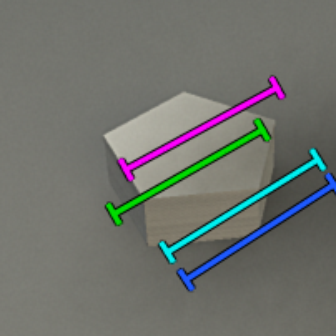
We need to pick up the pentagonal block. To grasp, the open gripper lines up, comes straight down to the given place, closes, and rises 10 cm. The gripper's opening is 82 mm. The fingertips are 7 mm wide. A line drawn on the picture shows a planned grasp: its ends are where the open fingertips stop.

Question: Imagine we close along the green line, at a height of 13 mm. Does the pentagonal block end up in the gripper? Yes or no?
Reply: Yes
